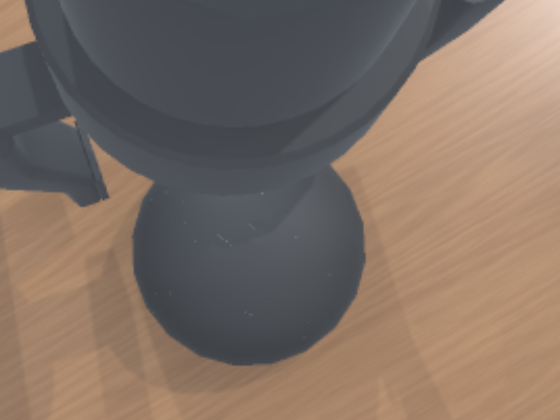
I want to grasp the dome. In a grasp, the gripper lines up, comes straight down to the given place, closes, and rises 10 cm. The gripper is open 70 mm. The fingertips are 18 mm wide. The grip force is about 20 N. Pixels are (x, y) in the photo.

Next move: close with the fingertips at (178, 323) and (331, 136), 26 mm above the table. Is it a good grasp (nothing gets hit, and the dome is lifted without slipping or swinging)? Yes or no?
No
